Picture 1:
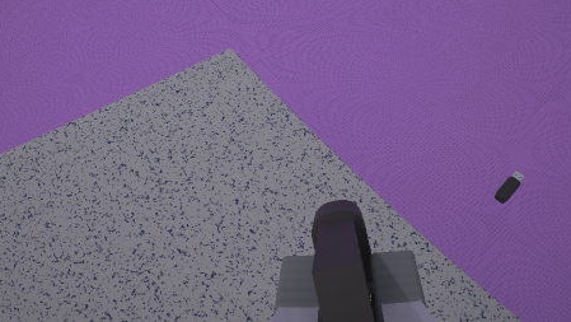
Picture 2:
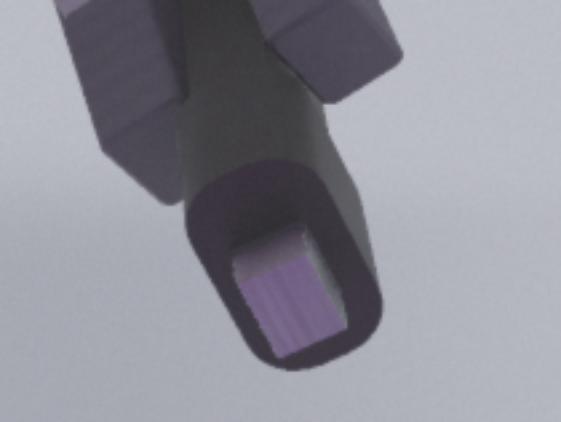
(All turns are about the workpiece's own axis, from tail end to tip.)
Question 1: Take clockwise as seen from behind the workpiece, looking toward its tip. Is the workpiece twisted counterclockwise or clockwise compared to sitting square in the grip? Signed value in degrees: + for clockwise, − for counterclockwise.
-9
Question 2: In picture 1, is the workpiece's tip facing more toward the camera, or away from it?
away
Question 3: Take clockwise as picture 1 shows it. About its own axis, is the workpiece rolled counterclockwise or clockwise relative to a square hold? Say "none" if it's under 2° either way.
counterclockwise
